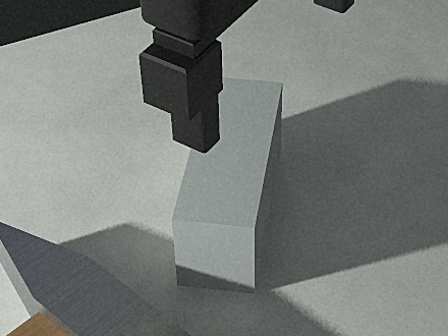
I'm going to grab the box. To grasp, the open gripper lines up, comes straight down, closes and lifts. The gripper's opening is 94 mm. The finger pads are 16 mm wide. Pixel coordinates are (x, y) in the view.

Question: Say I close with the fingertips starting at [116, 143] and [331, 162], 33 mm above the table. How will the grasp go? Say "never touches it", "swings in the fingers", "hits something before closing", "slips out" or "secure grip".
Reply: secure grip
